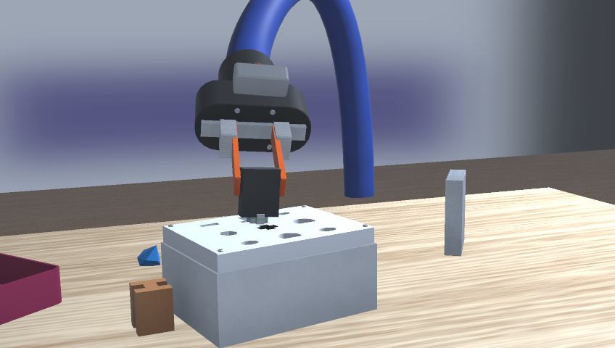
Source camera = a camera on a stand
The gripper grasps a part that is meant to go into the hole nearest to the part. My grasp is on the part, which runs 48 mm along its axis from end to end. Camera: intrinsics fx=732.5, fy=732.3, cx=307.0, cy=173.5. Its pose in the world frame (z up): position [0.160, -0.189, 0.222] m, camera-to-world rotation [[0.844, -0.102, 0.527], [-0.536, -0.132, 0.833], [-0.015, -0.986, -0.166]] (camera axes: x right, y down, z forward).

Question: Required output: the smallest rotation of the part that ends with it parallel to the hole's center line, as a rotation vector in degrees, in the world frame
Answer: [0, -4, 0]
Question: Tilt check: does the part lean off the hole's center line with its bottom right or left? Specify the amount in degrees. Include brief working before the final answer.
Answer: Bottom at [257, 222]
30 mm back along its center line: [259, 188]
If it were straight, that would be at [257, 188]
The difference has a component of 2.4 px right
At about 1.16 px/mm, that's 2.4 / 1.16 = 2.1 mm
Its tail end leans asin(2.1 / 30) = 4° that way, so its bottom points left
=> left, 4°
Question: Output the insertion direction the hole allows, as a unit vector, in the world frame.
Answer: [0.00, 0.00, -1.00]
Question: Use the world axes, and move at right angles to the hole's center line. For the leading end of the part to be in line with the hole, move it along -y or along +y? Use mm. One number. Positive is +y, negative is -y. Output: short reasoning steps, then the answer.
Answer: Move right ≈ 7.9 mm, along [0.88, -0.48, 0.00]
Move to the far side ≈ -8.7 mm, along [0.48, 0.88, 0.00]
y: 7.9 × -0.48 + -8.7 × 0.88 = -11.4 mm
=> -11.4
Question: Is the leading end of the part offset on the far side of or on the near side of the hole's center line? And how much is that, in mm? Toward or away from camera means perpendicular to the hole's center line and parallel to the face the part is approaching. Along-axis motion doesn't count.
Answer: Hard to tell from this view: probably between 1.0 mm to the near side and 15.0 mm to the far side. I'd look again from closer, or from another side.
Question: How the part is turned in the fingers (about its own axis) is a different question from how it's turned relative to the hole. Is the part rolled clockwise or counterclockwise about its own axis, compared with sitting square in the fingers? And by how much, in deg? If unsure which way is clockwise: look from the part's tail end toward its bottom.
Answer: counterclockwise, 11°
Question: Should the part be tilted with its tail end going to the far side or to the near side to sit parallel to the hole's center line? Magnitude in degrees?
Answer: near side, 2°
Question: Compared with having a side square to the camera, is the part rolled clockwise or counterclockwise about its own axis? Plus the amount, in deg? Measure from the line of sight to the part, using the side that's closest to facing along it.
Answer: counterclockwise, 17°
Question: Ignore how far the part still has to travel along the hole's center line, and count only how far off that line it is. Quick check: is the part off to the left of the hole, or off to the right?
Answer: It's off to the left.
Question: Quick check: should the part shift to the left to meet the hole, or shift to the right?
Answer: It should shift to the right.
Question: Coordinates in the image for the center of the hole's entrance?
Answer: [267, 227]
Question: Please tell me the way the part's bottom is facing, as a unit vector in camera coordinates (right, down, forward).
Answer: [-0.05, 0.99, 0.13]
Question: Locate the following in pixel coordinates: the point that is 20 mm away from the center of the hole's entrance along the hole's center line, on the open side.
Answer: [266, 204]
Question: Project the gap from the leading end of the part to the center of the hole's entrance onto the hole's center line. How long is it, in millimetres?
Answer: 2.1 mm
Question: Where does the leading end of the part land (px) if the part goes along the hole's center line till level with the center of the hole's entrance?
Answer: [258, 225]
